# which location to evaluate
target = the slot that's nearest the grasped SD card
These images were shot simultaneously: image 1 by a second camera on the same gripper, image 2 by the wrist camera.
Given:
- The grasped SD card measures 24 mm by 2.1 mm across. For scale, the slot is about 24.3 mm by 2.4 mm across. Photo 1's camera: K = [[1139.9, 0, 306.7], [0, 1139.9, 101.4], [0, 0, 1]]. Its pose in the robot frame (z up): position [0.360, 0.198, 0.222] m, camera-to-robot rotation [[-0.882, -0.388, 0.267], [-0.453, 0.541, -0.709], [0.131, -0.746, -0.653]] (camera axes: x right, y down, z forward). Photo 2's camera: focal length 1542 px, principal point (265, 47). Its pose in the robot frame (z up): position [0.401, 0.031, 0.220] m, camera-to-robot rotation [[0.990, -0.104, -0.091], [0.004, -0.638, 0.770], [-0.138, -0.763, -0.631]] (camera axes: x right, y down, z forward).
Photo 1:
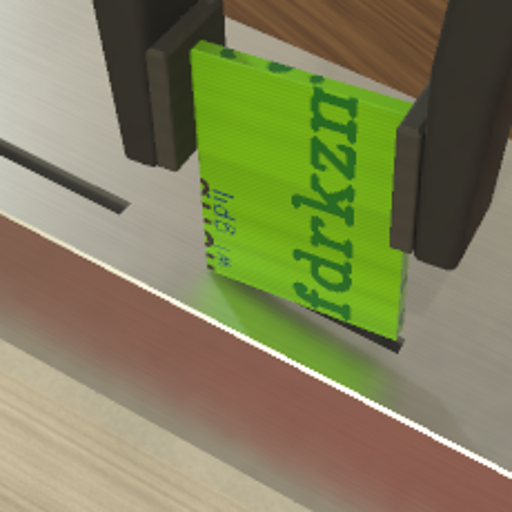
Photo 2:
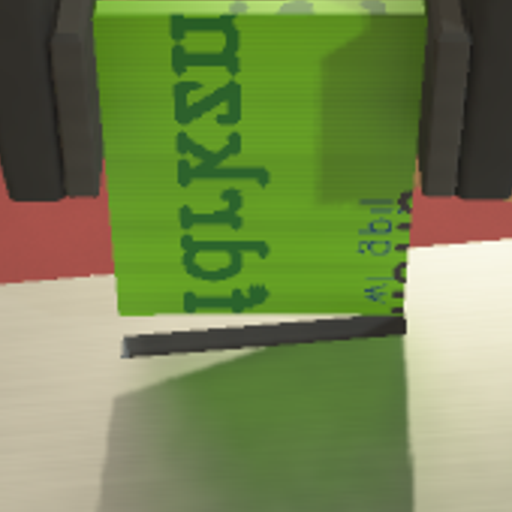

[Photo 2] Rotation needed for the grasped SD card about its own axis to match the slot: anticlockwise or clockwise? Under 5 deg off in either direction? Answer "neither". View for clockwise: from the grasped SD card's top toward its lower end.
neither

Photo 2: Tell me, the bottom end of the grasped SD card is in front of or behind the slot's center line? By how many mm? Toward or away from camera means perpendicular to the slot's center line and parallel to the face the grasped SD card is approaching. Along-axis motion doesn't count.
1.5 mm behind

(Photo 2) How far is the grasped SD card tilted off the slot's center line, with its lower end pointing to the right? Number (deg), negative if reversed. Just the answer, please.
-8.0

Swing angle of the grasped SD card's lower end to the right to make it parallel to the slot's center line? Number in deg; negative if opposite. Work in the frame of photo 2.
+8.0

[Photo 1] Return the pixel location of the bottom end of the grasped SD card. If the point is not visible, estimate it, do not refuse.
(302, 298)

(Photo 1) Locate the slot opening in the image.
(307, 299)

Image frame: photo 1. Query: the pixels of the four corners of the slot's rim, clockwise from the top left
(222, 248), (406, 339), (397, 354), (212, 261)

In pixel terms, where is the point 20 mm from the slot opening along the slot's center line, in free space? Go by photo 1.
(332, 179)

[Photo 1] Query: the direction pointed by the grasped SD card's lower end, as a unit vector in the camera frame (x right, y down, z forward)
[0.00, 0.78, 0.62]

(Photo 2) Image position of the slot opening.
(262, 335)

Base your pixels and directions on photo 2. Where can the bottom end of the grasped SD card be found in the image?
(260, 307)

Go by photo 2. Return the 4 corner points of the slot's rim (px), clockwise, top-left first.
(123, 336), (405, 312), (407, 334), (120, 358)

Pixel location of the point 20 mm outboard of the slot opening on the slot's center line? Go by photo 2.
(226, 167)

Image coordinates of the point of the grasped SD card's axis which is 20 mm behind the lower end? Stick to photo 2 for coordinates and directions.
(260, 131)

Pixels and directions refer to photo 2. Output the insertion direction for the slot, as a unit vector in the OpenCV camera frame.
[0.14, 0.76, 0.63]

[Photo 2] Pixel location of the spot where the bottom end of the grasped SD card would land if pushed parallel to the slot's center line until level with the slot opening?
(263, 321)

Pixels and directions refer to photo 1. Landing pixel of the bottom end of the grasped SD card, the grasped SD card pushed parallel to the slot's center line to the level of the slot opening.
(300, 308)
